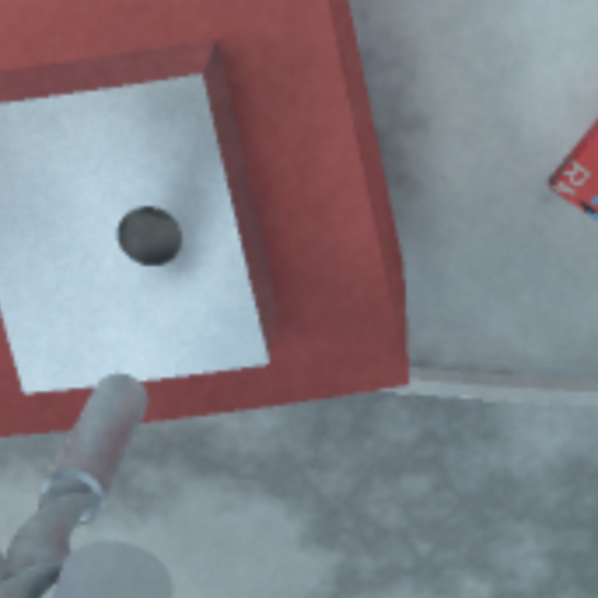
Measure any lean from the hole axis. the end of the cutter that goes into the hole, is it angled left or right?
right

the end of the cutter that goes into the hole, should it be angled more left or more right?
left

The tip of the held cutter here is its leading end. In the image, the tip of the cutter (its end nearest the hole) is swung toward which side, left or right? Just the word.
right

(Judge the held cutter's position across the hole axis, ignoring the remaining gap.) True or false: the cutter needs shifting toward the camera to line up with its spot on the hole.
True

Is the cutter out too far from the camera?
Yes

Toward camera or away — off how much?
16 mm away from the camera.

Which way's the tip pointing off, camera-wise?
Away from the camera.

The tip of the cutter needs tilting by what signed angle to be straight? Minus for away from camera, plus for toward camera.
+6.2°
